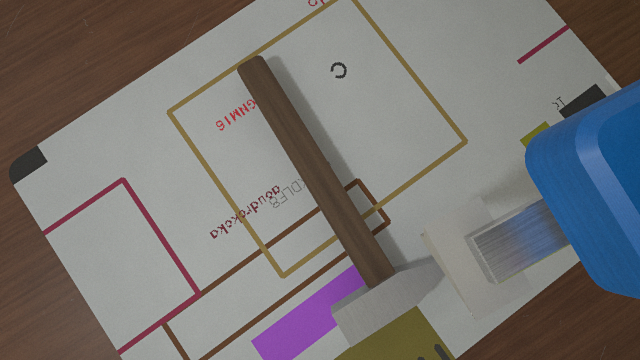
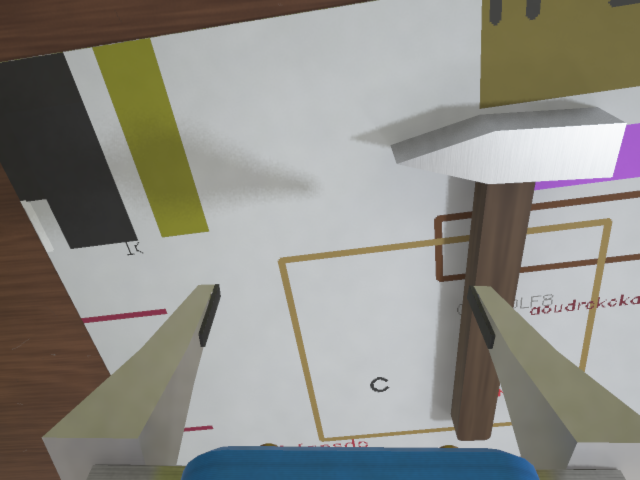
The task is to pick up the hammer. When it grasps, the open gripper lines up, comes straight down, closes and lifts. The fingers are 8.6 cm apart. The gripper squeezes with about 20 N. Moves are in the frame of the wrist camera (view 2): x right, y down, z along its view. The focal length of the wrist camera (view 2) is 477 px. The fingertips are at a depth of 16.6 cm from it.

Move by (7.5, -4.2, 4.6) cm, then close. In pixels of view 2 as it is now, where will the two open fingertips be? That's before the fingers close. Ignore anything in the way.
(410, 184) and (604, 185)

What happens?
It's held firmly, and lifts cleanly.

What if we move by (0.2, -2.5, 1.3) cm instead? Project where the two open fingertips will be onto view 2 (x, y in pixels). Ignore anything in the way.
(233, 220) and (463, 221)

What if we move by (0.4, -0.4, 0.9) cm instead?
(237, 277) and (471, 278)

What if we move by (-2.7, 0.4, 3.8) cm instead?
(175, 289) and (376, 290)

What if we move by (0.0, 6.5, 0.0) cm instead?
(220, 476) and (467, 479)

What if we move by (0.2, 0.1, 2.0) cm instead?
(236, 286) and (456, 288)

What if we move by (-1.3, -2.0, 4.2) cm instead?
(210, 233) and (408, 233)

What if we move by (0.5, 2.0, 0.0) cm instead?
(233, 348) and (481, 349)

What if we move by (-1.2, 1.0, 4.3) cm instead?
(214, 302) and (410, 303)
